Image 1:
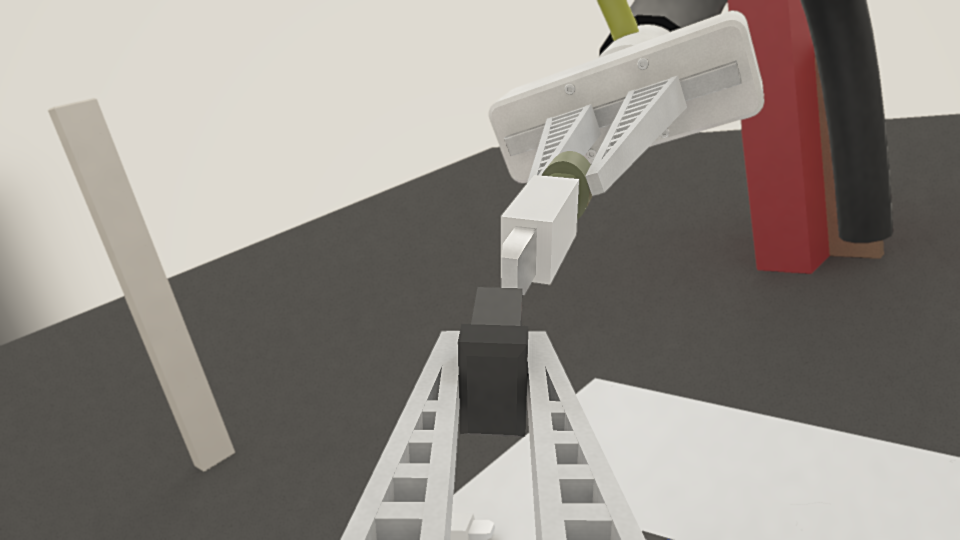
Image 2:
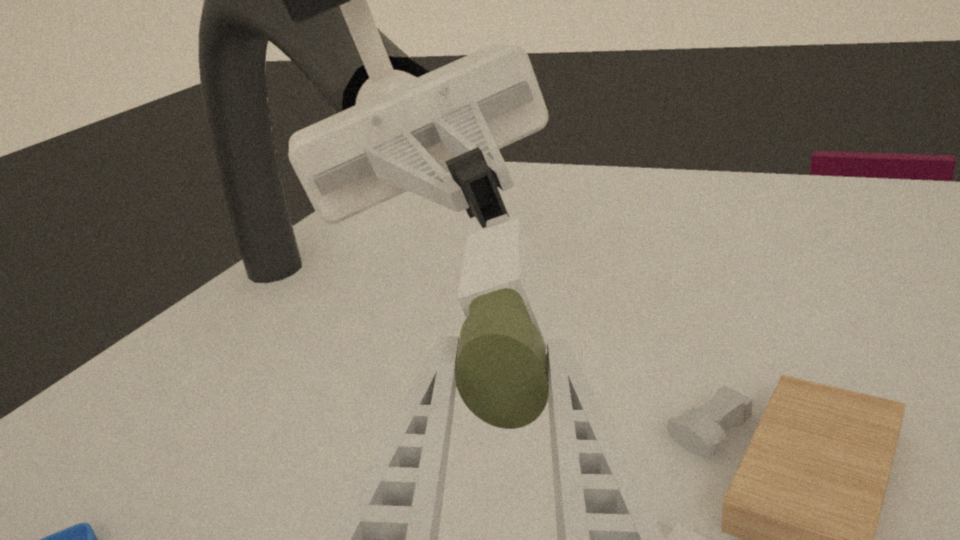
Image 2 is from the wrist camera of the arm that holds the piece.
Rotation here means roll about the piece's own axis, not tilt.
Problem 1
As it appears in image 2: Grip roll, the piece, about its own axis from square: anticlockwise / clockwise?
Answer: Anticlockwise
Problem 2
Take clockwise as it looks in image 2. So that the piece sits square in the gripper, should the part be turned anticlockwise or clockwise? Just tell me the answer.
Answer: Clockwise
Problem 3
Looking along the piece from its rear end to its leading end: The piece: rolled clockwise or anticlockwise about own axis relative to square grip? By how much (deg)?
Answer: Anticlockwise, 22°
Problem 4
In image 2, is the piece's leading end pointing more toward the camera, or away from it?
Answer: Away
